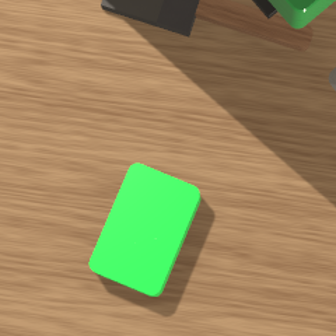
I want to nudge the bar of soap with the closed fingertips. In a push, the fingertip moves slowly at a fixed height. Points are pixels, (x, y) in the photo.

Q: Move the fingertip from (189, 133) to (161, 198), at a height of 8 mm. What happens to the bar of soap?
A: It slides along with almost no turn.
